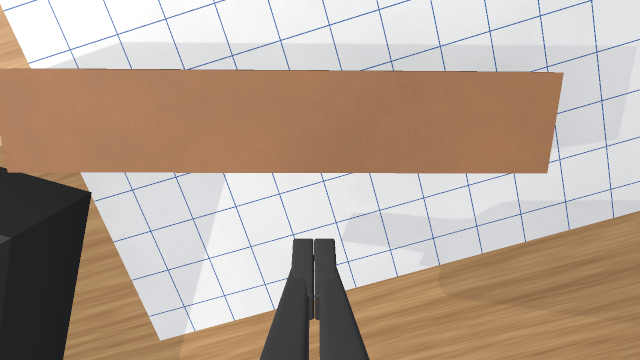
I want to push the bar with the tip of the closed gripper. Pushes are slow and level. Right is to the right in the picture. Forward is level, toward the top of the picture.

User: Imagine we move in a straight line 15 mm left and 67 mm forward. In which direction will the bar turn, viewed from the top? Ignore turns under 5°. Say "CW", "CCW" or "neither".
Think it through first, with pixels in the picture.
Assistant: The push goes from [313, 249] to [273, 88].
In the picture, it goes mostly up.
The center of mass is at [282, 118].
The push's line passes through the center of mass.
Pushing up, through the center of mass, slides it with almost no turn.
Answer: neither

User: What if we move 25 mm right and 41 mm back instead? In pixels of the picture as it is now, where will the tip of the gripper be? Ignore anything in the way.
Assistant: [368, 332]

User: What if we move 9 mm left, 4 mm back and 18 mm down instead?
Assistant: [294, 240]
